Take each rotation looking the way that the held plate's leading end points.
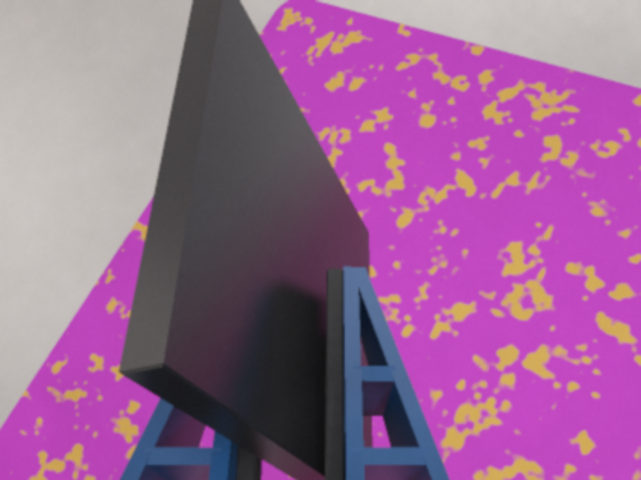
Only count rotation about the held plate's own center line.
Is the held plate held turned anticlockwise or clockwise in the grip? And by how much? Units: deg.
24 degrees anticlockwise
